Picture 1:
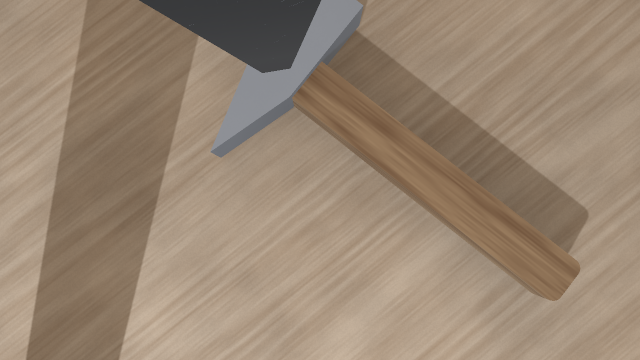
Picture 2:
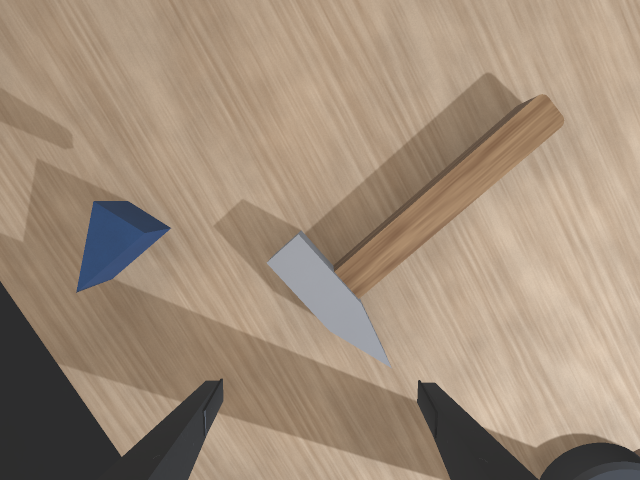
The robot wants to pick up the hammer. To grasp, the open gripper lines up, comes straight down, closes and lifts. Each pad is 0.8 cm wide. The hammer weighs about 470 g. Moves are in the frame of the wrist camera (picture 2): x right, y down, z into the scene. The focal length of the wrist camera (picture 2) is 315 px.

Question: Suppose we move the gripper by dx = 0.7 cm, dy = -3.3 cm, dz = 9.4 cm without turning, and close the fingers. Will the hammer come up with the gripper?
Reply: No.

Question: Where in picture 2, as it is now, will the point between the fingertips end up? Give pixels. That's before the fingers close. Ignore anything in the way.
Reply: (331, 267)

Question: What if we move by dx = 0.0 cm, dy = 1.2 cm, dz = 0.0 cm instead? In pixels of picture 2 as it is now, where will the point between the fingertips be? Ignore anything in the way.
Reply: (320, 425)

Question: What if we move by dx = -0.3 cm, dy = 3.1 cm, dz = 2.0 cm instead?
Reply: (313, 444)
